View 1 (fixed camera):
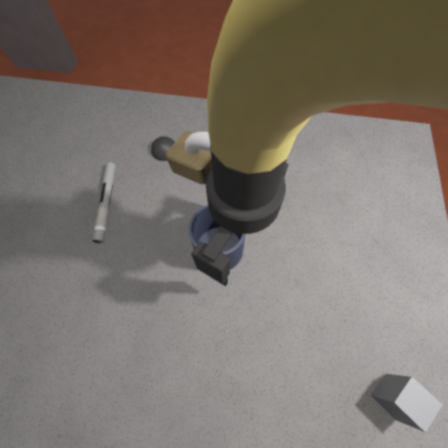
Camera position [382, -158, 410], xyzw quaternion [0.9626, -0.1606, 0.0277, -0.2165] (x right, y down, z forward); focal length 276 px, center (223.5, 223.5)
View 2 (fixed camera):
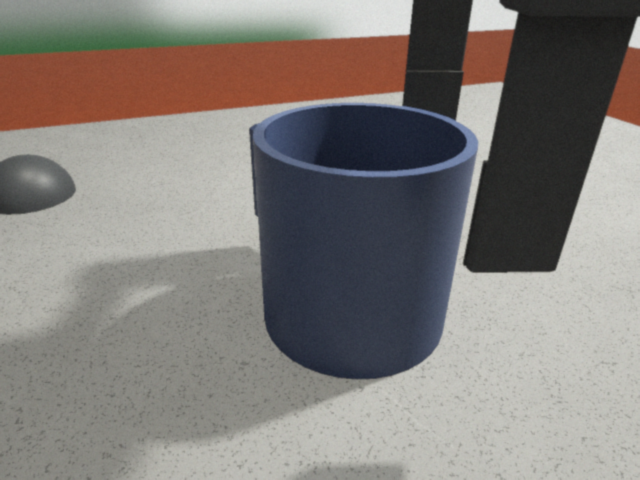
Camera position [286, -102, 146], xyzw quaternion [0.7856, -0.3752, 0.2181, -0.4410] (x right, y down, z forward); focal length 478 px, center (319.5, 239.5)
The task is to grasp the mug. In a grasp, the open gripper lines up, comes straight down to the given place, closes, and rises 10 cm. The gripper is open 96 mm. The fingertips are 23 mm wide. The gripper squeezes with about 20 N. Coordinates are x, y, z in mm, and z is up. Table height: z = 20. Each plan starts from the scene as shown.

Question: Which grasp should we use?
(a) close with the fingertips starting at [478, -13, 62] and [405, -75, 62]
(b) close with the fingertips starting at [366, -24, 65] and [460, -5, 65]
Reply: (b)

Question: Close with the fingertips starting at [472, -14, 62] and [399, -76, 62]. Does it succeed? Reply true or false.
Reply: false

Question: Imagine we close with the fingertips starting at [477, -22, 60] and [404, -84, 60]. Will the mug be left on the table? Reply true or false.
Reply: true

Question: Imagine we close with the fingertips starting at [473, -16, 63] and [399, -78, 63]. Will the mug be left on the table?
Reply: Yes.

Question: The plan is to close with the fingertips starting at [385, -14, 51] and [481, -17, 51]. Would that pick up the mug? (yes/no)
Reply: no
